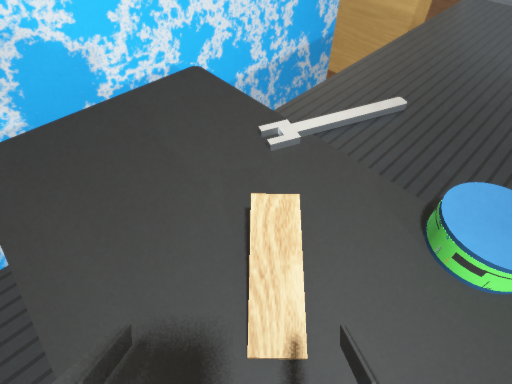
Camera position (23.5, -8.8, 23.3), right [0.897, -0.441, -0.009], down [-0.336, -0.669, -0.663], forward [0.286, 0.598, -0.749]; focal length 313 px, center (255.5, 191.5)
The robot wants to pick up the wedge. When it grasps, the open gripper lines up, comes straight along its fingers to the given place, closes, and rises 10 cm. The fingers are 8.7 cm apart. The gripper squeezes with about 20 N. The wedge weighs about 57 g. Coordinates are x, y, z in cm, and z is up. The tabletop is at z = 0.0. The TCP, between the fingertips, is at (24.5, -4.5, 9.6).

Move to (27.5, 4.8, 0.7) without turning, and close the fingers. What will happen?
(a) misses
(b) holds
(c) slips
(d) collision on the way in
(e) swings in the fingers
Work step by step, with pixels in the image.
Open fingertips: (178, 246) and (282, 246)
Their height above the table: 0.7 cm
Way in: a finger hits the wedge at (286, 259).
Answer: d

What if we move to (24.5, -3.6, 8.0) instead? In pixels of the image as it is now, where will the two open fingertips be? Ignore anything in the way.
(137, 325) and (320, 325)

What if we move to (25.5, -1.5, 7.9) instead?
(149, 281) and (315, 281)

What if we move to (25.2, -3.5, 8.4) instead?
(150, 314) and (334, 315)

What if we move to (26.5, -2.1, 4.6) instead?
(183, 307) and (327, 307)
